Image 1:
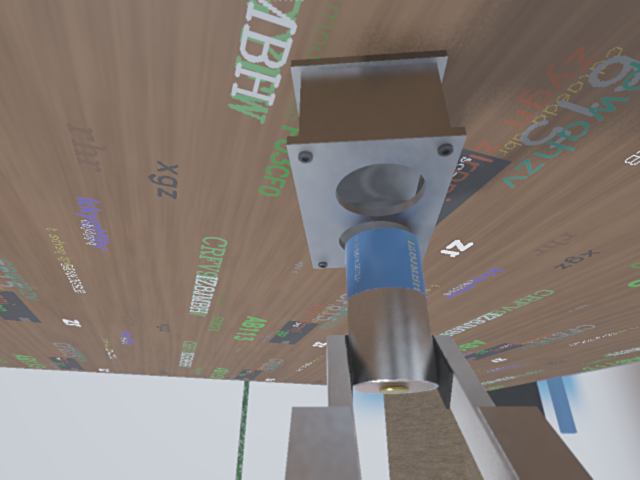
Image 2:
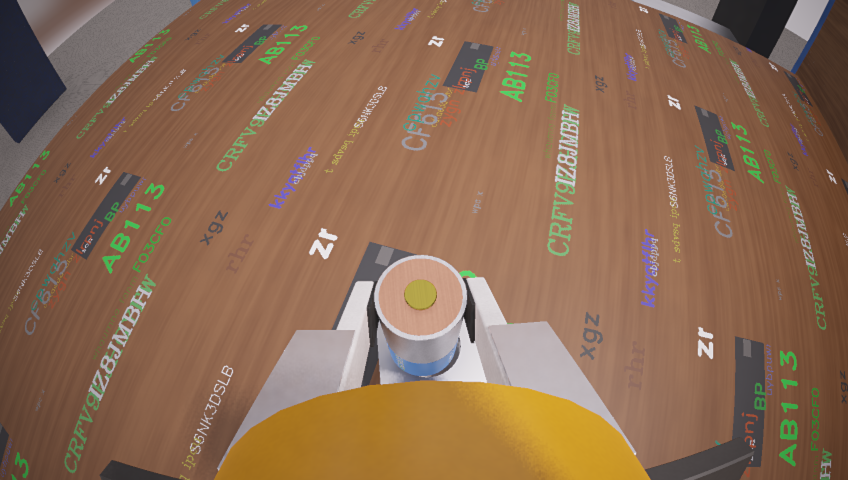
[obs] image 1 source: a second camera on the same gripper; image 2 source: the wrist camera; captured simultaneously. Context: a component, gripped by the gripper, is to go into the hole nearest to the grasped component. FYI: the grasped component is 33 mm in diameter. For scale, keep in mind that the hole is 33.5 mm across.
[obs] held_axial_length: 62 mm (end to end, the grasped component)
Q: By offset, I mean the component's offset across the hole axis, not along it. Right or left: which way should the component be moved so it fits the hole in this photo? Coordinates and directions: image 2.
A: right
